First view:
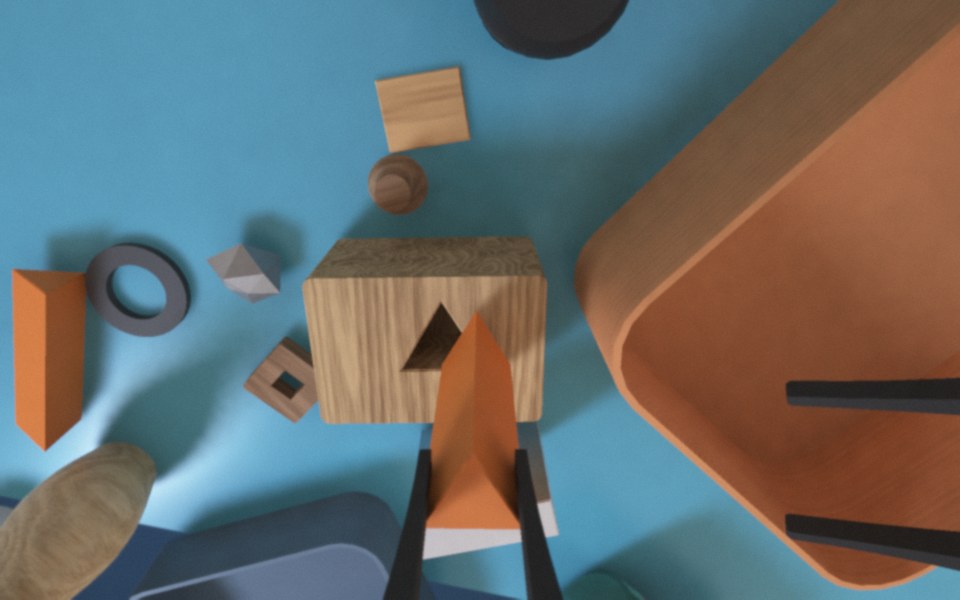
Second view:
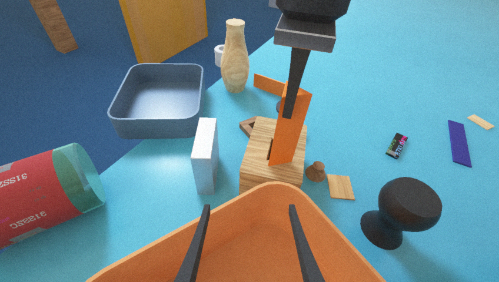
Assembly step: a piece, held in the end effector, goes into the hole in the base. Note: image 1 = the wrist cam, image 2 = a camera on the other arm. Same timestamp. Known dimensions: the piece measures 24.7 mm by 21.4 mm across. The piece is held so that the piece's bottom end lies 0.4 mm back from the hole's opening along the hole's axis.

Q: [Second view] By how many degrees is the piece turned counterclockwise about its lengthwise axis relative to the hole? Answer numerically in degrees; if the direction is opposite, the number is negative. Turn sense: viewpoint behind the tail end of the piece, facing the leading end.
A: -0.8
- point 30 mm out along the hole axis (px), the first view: (438, 393)
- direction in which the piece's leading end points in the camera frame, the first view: [0.02, -0.37, 0.93]
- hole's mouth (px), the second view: (278, 150)
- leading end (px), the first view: (476, 346)
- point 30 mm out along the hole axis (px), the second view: (282, 128)

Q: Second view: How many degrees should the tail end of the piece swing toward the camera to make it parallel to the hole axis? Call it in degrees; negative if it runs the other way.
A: 0.9

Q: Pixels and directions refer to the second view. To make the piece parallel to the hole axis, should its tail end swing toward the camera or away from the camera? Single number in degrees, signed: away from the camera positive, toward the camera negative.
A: -0.9
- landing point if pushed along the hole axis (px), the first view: (476, 346)

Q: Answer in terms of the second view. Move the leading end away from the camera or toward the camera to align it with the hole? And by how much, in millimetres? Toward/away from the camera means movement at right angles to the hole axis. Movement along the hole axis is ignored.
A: away, 11.9 mm

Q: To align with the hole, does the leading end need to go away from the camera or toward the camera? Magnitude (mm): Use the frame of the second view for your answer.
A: away, 11.9 mm

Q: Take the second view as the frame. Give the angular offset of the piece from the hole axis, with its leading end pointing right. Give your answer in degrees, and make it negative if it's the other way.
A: -1.0
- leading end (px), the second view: (277, 158)
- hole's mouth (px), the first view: (442, 348)
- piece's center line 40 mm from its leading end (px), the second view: (284, 128)
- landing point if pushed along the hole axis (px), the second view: (277, 159)
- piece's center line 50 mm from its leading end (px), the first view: (474, 429)
